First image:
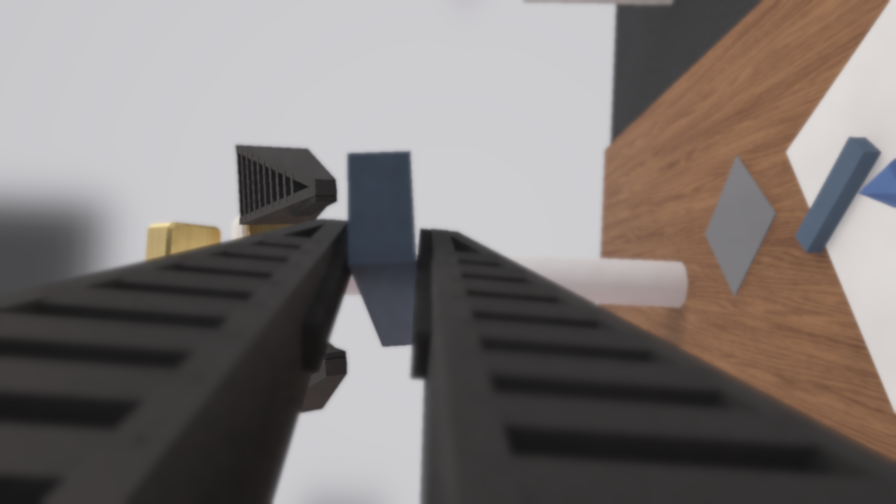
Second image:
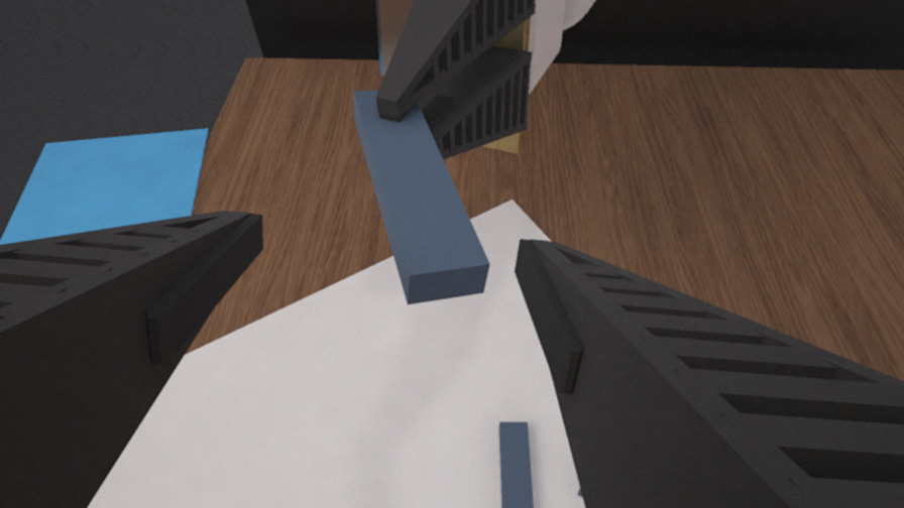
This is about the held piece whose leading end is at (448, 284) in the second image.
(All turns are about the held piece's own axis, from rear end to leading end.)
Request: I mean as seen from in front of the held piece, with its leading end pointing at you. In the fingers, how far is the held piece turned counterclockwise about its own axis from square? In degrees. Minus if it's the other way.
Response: -8
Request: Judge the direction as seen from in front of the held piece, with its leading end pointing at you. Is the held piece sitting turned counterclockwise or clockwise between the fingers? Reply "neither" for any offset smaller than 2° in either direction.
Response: Clockwise
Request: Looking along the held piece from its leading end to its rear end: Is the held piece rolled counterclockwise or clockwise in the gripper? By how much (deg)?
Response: Clockwise, 8°
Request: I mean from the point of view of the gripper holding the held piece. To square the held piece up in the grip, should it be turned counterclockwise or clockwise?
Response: Clockwise
